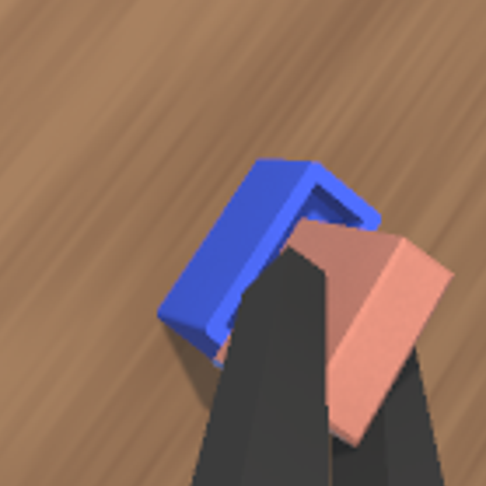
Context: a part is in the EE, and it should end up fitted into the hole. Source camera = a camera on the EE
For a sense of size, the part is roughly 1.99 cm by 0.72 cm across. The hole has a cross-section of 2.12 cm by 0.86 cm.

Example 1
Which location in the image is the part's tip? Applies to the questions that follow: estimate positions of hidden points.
(278, 305)
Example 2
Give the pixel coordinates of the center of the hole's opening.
(296, 272)
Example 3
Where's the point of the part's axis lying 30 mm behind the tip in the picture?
(373, 337)
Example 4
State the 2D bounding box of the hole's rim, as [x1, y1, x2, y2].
[224, 182, 364, 365]
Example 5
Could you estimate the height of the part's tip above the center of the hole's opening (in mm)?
6.9 mm
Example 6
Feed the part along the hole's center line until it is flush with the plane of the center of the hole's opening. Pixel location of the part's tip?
(256, 299)
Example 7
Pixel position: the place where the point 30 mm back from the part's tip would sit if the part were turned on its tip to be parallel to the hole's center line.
(394, 335)
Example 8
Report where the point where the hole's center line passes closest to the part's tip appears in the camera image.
(319, 277)
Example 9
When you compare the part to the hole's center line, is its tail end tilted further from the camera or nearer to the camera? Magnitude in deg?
Nearer, 4°
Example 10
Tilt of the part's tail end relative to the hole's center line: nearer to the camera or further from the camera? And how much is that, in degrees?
Nearer, 4°
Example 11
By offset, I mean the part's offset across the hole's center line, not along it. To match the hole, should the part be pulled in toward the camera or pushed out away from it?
Pushed out
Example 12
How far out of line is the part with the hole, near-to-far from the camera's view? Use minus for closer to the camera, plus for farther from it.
-4.6 mm
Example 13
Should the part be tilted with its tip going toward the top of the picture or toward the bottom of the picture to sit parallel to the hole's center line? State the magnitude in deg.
Down, 1°
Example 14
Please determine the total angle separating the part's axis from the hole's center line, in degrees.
5°
